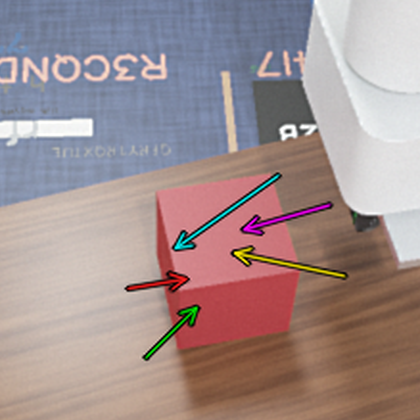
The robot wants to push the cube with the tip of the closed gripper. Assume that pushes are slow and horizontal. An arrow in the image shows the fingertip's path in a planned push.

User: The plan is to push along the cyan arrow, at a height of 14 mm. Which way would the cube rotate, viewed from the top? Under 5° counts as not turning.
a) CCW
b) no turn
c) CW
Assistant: a
